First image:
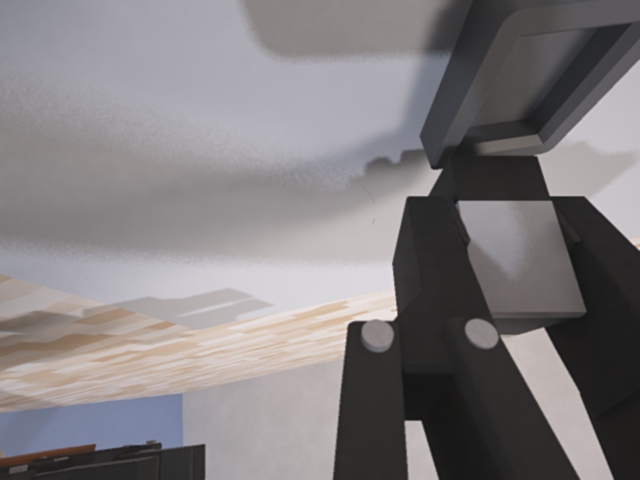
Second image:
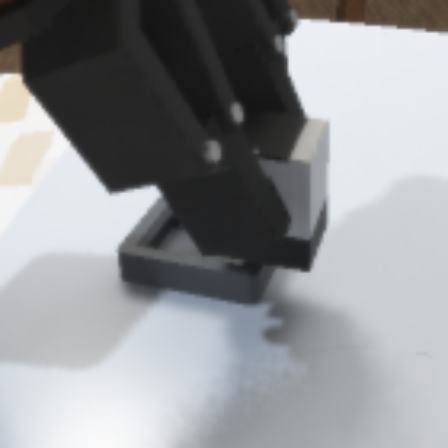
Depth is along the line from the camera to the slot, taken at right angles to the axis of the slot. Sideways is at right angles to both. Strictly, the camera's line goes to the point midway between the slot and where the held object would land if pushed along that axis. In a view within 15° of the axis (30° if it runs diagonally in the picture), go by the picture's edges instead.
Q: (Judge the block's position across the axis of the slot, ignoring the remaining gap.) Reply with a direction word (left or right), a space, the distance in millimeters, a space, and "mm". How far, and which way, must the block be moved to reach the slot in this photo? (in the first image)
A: right 20.1 mm

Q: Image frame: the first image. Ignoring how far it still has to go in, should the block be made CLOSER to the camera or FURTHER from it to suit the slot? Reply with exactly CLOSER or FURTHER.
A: CLOSER

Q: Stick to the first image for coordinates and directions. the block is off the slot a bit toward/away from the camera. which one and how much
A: away, 13.0 mm

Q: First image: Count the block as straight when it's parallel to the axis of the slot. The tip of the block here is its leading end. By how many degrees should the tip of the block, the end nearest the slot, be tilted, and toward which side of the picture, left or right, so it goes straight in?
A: 8° to the left

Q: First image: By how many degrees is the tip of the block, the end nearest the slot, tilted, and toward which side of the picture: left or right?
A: 8° to the right

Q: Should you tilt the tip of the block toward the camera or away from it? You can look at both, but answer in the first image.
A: toward
